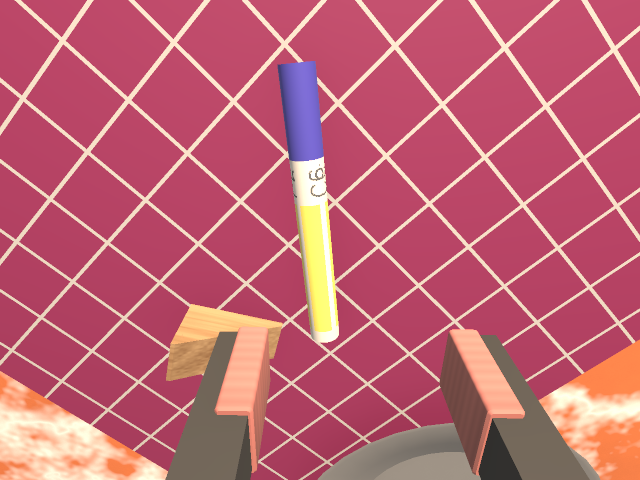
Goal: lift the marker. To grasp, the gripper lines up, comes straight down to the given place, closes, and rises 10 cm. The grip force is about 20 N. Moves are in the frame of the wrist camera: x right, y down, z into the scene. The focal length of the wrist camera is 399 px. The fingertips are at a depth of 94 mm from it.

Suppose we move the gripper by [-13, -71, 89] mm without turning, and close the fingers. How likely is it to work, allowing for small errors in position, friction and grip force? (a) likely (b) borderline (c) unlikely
a

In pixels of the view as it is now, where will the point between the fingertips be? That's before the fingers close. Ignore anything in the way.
[310, 144]
